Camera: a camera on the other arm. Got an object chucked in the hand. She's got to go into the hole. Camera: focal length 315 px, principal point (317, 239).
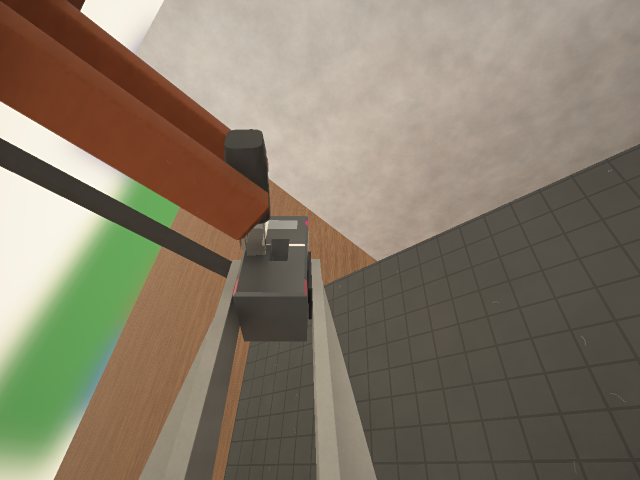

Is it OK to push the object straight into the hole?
No. Tilt the object's back end 2° to the near side, pivoting on its tip. Turn it 7° clockwise, as seen from its back end. Move the object 8 mm right and 2 mm to the near side. Then slide it straight in.
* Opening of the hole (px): (279, 249)
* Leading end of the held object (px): (256, 245)
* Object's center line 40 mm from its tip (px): (244, 138)
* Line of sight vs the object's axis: 51°
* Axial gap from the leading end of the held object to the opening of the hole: 1 mm
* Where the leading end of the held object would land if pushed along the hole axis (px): (257, 248)
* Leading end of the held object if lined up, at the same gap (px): (278, 246)
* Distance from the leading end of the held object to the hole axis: 8 mm
